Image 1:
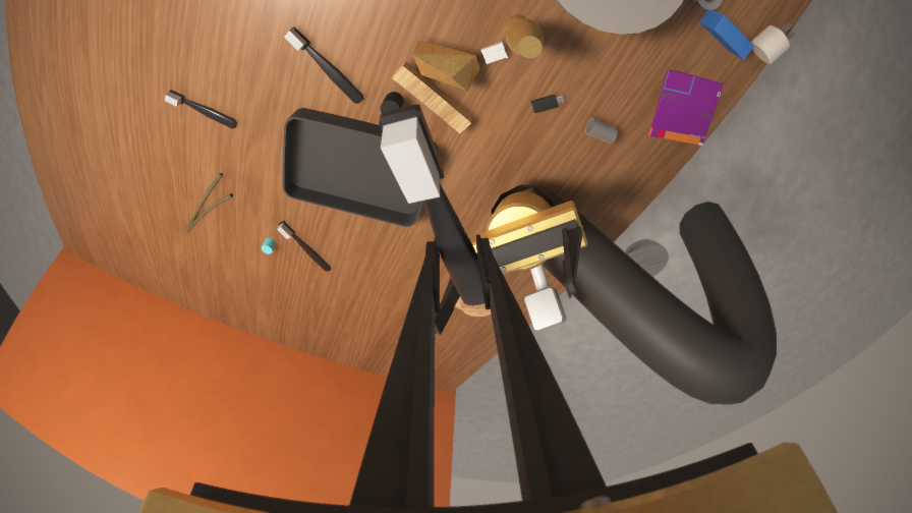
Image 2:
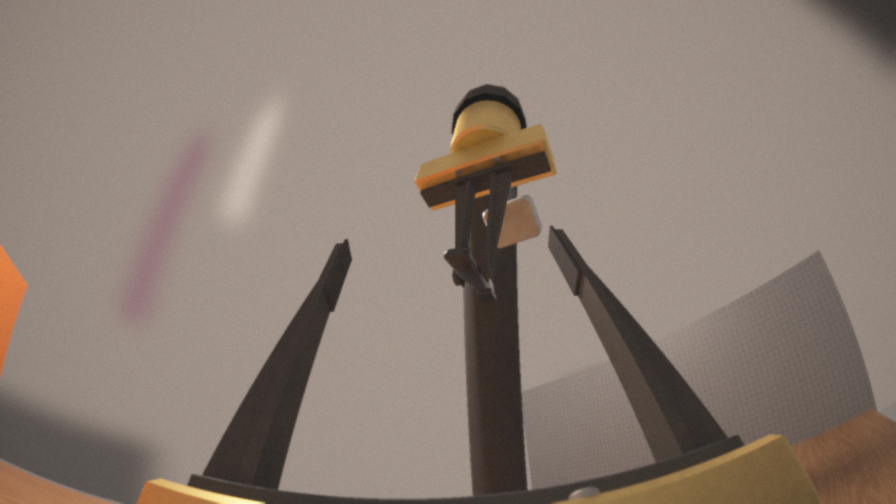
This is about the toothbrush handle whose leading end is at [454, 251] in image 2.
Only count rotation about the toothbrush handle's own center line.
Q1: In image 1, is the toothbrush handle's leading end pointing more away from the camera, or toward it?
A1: away
